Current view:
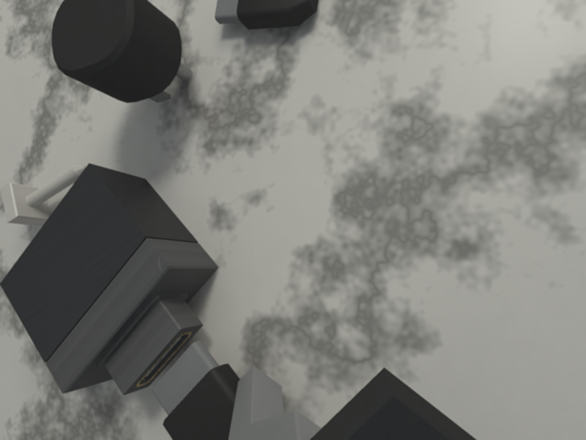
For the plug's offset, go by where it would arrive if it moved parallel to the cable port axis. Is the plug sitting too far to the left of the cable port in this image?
No
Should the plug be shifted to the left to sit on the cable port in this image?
Yes
